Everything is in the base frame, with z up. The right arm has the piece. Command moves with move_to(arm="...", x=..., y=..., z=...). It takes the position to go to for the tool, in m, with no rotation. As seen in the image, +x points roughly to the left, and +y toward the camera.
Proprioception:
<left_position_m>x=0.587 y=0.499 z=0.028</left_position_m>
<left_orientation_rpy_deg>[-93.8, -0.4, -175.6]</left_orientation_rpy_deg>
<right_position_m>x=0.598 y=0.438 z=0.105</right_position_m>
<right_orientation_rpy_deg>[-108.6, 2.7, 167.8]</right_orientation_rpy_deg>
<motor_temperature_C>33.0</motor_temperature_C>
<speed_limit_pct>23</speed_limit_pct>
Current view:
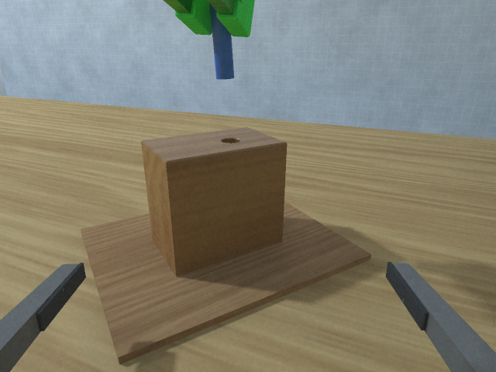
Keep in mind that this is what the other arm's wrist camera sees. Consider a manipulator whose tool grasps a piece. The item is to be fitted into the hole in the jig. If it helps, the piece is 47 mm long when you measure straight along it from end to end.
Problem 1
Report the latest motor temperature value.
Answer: 33.0 C
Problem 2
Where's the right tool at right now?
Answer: x=0.598 y=0.438 z=0.105
